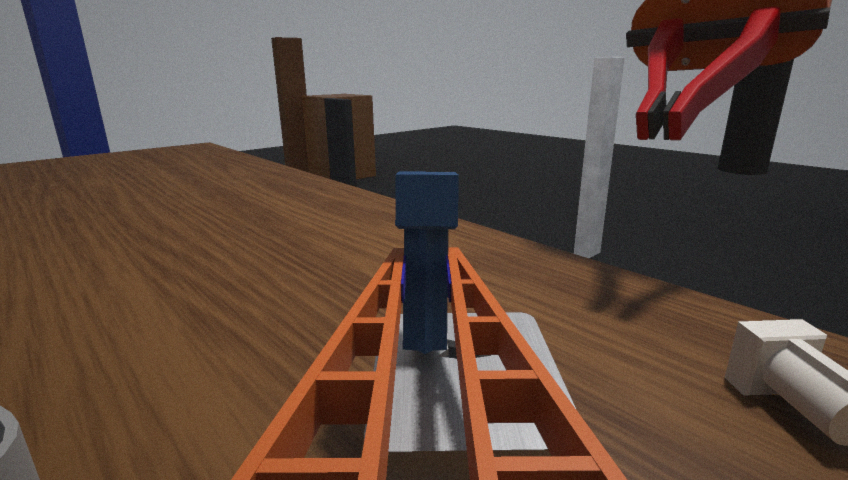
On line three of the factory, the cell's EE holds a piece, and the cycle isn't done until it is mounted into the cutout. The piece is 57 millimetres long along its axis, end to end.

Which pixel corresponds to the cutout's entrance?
(463, 351)

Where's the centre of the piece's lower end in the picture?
(424, 348)

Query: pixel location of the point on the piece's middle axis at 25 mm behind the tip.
(425, 272)

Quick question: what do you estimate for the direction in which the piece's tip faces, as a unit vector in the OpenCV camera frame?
[-0.01, 1.00, 0.02]

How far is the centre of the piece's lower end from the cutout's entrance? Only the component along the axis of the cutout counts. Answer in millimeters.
2.2 mm

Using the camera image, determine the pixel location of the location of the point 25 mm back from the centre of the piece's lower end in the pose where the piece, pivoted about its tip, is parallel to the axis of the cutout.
(424, 278)

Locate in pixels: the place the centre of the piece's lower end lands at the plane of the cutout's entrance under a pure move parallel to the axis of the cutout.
(424, 353)

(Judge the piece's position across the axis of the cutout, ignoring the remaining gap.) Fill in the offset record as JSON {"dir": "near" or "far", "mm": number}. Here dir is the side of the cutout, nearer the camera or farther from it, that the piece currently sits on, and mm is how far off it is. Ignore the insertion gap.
{"dir": "near", "mm": 2.0}

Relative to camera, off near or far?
Near

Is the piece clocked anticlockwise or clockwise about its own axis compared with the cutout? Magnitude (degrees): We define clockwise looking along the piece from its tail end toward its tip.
clockwise, 1°

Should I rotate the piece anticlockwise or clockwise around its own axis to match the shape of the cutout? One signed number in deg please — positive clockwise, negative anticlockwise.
-1

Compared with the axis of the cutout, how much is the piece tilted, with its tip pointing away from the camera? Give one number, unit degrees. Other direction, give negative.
-19

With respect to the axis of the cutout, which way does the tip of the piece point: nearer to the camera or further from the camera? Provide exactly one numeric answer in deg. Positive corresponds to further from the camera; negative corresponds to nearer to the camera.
-19
